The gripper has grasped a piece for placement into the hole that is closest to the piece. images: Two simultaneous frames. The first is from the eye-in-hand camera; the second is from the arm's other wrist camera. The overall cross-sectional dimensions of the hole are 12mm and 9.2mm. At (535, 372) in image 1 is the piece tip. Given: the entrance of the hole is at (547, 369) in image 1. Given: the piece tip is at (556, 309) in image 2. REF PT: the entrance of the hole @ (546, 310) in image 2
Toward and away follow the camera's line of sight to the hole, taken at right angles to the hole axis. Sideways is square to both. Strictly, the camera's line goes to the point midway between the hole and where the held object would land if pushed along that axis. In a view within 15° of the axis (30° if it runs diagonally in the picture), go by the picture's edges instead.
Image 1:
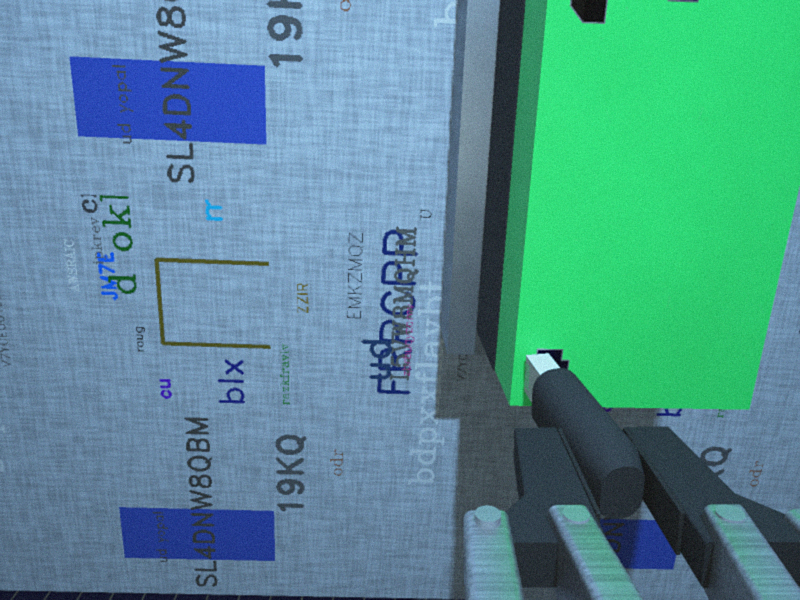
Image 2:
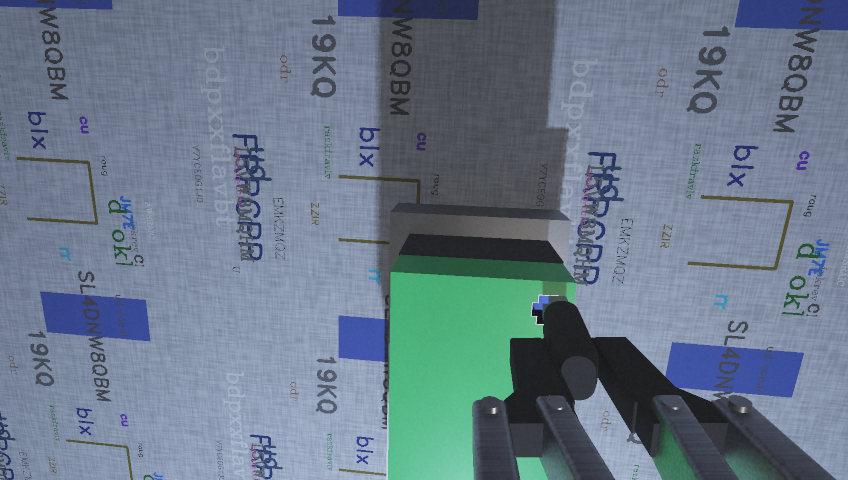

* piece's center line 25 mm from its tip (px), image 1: (567, 416)
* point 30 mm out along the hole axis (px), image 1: (579, 419)
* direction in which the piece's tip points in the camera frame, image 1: [-0.11, -0.34, 0.93]
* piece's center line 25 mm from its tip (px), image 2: (564, 335)
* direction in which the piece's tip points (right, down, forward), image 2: [0.18, -0.19, 0.96]
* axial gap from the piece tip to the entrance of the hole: 0.7 mm
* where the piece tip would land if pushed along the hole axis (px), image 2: (556, 309)
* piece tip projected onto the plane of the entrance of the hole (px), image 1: (535, 370)

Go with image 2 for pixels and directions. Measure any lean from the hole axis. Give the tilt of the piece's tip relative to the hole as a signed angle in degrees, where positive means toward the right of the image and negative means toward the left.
+3°

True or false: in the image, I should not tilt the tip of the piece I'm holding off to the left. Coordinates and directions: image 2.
False

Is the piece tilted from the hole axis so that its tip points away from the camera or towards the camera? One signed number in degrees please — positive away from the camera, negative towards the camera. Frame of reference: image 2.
+5

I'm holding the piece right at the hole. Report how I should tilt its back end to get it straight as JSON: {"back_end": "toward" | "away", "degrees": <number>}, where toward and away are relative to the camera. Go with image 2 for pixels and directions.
{"back_end": "away", "degrees": 5}

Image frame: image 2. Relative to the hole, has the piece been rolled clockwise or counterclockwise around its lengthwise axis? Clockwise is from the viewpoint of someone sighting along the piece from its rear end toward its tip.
counterclockwise

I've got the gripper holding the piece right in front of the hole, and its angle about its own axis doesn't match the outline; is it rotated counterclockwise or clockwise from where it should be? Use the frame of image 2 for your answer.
It's rotated 3° counterclockwise from where it should be.

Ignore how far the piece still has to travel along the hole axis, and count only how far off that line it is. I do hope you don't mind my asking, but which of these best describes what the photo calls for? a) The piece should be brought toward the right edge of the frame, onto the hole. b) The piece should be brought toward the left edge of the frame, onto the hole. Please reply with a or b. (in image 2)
b

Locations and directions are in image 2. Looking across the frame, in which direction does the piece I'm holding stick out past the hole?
To the right.
